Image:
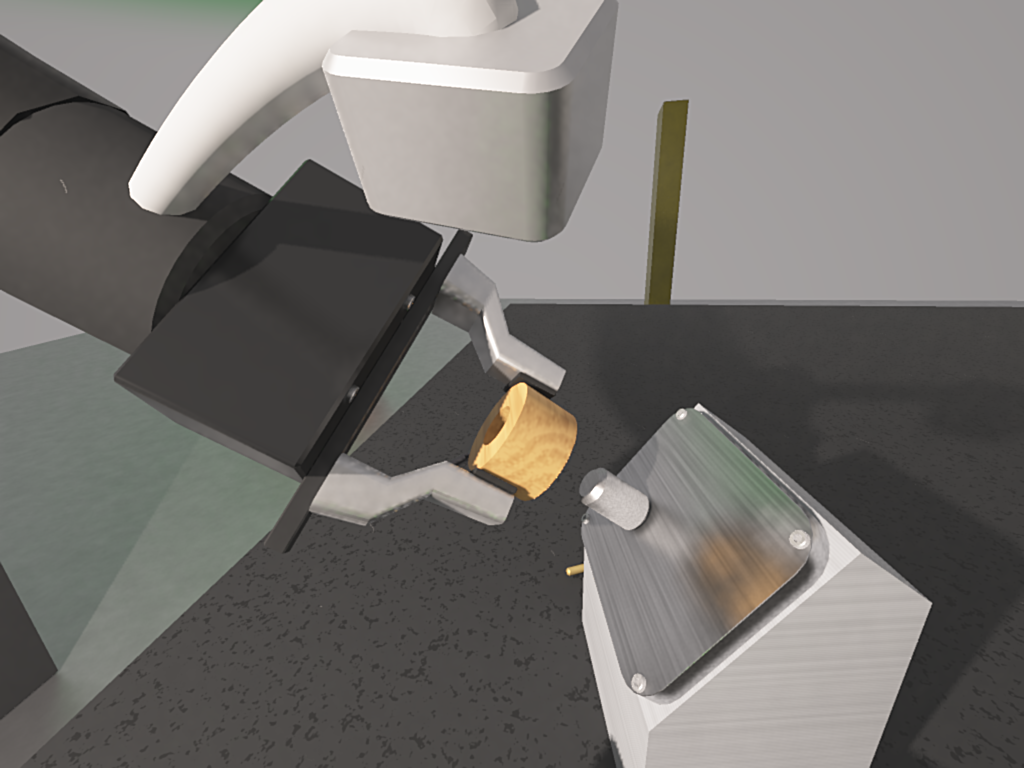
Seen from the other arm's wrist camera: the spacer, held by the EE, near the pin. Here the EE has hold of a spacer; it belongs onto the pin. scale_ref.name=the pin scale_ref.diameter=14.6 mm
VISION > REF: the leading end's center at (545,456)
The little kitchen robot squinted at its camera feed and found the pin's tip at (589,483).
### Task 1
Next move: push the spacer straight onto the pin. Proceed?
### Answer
Yes. It's lined up and straight, so push it straight on.
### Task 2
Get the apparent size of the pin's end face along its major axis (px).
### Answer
29 px
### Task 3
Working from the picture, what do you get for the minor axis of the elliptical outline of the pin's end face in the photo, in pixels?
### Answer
15 px
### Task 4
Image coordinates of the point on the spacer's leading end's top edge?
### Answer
(570,414)
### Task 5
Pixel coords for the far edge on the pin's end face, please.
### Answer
(583,479)
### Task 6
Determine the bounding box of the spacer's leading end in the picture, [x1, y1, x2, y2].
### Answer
[516, 414, 577, 501]
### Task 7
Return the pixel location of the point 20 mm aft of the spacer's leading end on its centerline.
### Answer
(499,427)
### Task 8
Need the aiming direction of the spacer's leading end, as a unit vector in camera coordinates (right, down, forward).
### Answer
[0.81, 0.53, 0.23]
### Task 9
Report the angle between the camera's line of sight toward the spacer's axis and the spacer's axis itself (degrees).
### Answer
67 degrees
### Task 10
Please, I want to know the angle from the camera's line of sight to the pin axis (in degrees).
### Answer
61 degrees
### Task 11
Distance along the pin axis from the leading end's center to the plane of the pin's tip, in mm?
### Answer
19 mm
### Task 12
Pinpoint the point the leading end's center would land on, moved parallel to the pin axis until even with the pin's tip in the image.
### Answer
(588,483)
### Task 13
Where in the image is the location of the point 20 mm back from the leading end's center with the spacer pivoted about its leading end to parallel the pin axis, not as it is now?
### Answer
(499,427)
